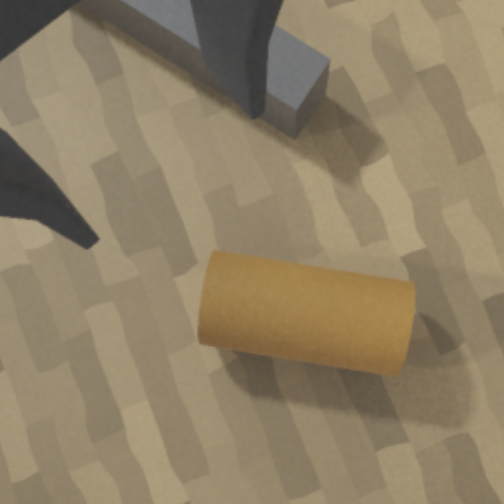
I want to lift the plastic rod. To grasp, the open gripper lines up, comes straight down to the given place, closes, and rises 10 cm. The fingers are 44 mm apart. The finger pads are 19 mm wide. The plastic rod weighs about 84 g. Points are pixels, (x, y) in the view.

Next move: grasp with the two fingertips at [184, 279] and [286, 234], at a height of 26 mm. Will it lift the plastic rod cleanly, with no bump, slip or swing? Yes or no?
No
